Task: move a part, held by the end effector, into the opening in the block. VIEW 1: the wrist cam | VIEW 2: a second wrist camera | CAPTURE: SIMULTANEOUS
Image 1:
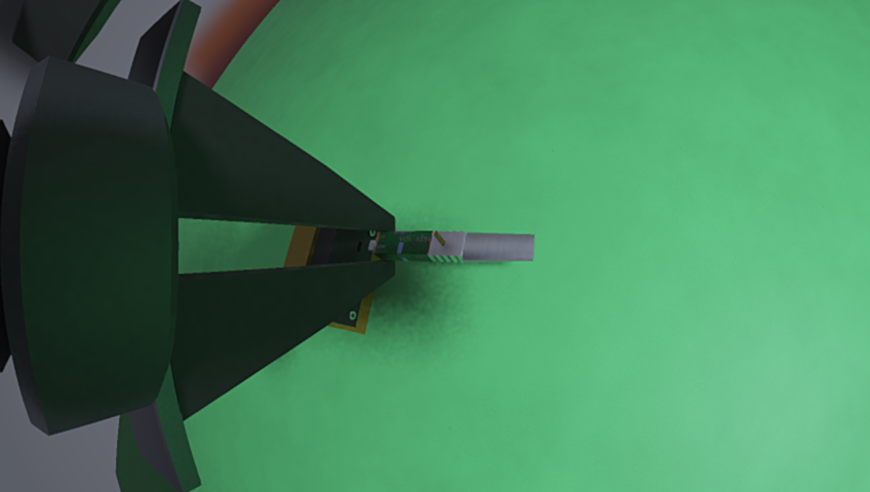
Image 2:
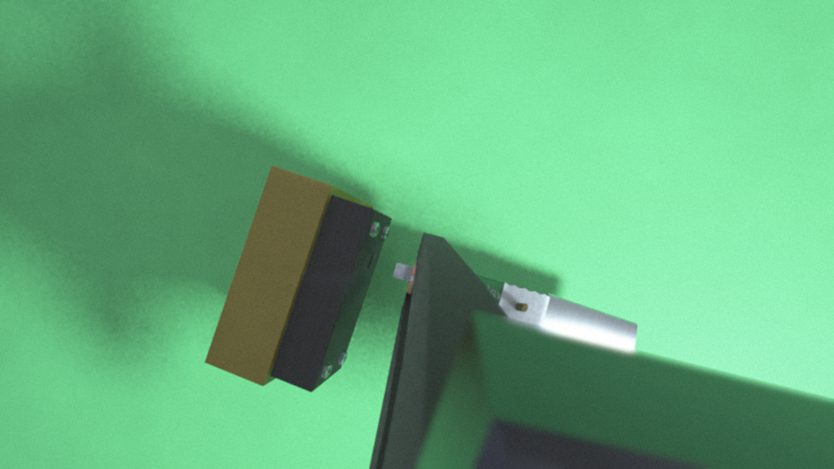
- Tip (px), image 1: [370, 245]
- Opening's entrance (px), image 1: [359, 246]
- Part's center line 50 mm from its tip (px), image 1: [469, 246]
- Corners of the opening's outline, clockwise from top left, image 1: [359, 240], [362, 242], [359, 252], [356, 250]
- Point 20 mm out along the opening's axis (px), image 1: [390, 246]
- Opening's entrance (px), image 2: [370, 260]
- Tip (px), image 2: [394, 269]
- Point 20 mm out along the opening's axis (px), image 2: [429, 281]
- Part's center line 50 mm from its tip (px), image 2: [548, 316]
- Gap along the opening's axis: 8.6 mm
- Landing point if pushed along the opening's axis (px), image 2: [369, 260]
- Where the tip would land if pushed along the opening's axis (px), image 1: [357, 245]
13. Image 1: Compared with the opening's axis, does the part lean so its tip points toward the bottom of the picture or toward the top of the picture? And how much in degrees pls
0 degrees
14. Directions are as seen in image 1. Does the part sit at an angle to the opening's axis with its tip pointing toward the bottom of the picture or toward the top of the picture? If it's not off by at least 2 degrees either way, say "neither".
neither
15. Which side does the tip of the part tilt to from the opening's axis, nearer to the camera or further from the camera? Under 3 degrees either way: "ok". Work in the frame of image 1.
Nearer
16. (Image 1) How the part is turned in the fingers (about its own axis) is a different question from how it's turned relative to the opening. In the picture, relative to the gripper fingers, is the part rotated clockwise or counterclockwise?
It's rotated clockwise.
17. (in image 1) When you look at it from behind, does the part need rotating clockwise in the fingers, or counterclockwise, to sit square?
counterclockwise
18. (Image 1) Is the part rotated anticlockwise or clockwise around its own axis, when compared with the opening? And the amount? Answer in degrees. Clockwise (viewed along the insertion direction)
Unclear from this view: somewhere between 35 degrees clockwise and 1 degree clockwise. I'd look again from closer, or from another side.
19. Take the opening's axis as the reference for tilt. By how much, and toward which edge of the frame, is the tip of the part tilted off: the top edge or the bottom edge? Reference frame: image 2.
3° toward the bottom edge
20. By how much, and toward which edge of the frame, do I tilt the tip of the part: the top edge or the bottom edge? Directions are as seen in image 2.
3° toward the top edge
